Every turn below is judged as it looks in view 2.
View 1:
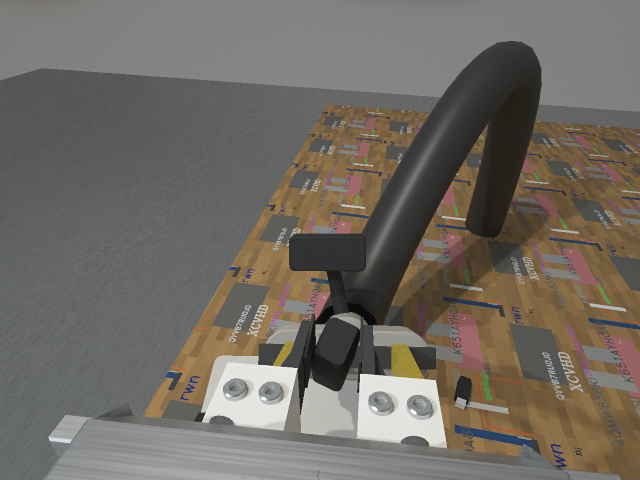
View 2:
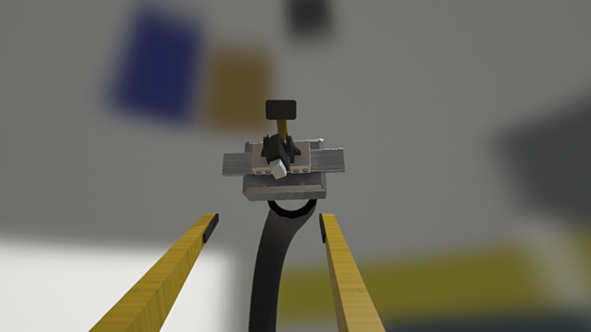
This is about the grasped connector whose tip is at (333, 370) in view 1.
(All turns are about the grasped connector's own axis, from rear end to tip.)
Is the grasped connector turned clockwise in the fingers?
no

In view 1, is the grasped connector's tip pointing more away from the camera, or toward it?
away
